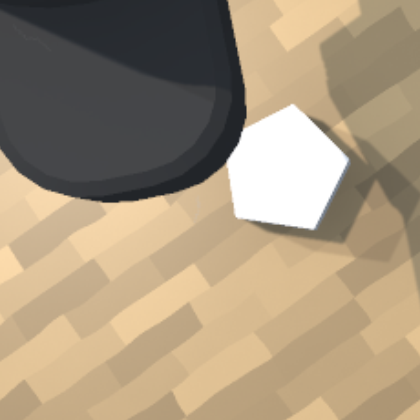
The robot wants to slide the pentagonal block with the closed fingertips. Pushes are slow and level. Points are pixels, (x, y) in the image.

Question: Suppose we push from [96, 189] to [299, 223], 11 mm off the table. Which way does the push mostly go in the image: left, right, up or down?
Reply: right

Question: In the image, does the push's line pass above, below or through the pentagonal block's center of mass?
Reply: Below it

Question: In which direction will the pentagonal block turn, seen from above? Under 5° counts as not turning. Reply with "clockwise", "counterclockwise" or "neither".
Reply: counterclockwise
